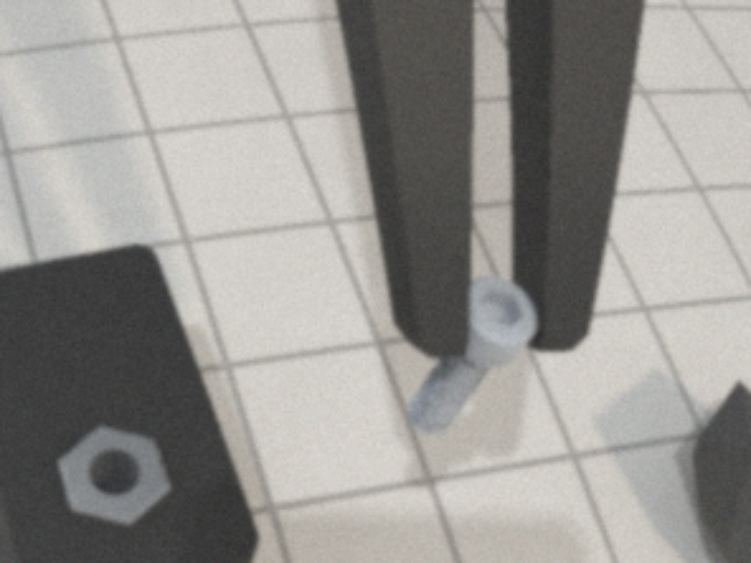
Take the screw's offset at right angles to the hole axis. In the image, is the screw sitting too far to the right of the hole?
Yes
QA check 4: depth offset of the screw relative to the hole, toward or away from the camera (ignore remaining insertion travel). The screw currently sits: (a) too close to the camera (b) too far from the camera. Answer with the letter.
b
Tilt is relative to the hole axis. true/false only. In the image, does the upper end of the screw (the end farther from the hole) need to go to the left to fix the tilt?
true
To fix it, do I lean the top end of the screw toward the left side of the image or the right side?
Left side
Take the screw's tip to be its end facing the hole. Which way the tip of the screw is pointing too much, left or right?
It points too much to the left.
